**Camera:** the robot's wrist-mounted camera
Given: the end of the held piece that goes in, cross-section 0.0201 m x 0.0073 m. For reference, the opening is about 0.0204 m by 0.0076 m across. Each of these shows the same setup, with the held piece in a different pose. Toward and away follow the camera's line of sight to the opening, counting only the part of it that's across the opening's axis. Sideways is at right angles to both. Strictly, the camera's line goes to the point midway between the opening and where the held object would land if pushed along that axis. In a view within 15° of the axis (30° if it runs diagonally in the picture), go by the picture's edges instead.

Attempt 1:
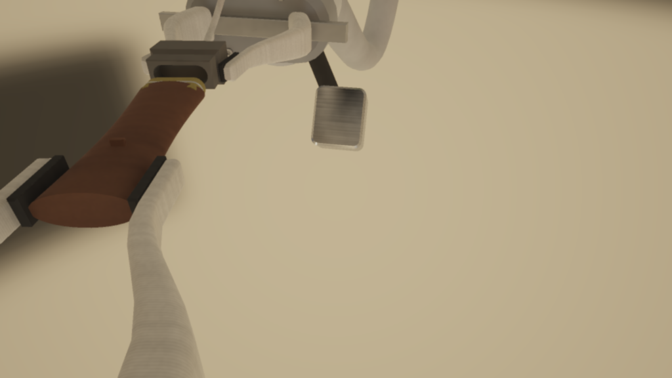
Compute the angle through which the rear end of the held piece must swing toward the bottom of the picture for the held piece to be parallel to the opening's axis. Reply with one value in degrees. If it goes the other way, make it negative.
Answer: 0

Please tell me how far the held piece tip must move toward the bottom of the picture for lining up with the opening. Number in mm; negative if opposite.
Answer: 0.0

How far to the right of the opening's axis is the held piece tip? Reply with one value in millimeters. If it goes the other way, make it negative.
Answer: +2.6

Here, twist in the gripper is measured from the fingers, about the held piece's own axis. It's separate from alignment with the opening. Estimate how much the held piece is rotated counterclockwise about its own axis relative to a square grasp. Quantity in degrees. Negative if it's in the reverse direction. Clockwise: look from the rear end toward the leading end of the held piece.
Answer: 0

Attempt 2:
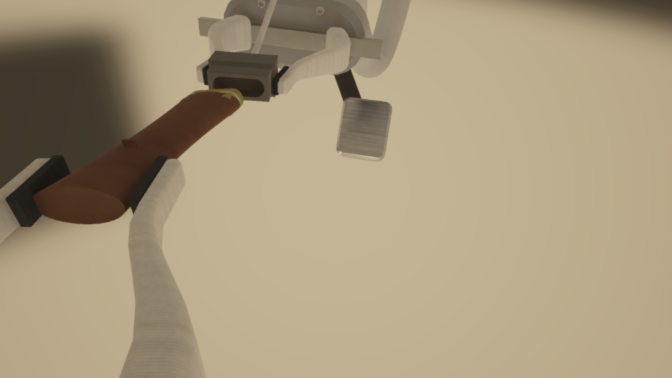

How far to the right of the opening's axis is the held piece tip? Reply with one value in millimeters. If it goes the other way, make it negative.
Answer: -4.5

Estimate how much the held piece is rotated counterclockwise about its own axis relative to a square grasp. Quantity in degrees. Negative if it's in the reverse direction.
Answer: +7

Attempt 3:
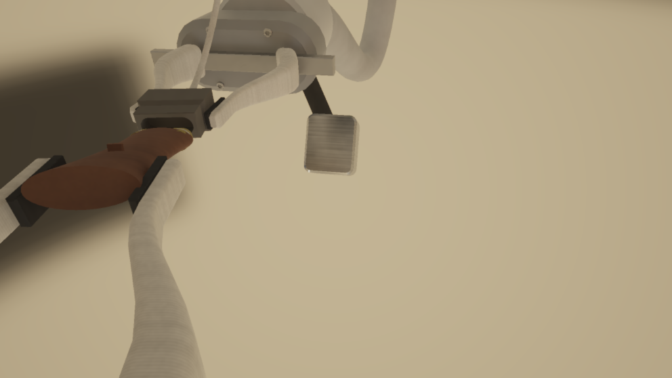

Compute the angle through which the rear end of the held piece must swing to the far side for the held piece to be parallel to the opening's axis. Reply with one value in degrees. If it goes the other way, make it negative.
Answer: +20

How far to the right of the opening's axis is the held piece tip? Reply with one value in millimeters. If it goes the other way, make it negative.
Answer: +1.8

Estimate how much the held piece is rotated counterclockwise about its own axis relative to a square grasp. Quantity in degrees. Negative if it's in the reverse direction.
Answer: +1

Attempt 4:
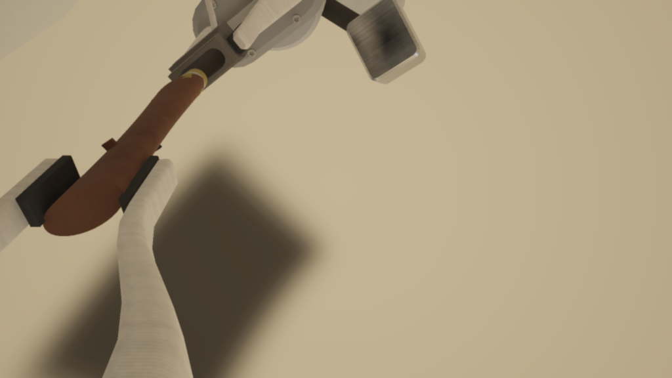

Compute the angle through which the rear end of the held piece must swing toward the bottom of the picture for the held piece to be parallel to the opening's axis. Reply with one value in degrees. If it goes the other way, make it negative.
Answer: -3

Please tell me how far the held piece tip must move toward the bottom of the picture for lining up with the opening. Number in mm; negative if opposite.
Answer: -3.8

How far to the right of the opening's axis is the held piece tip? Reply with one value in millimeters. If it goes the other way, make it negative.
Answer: -5.3

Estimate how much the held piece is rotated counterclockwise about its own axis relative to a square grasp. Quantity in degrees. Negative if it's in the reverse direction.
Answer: +32

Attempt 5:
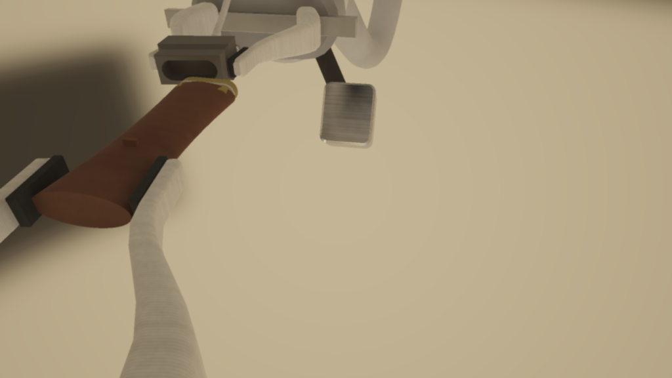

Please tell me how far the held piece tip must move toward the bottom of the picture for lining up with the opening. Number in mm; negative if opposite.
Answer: -3.0

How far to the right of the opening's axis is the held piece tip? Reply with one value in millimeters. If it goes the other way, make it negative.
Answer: +9.8

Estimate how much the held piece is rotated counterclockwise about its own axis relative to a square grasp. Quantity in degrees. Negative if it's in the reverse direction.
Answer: -1
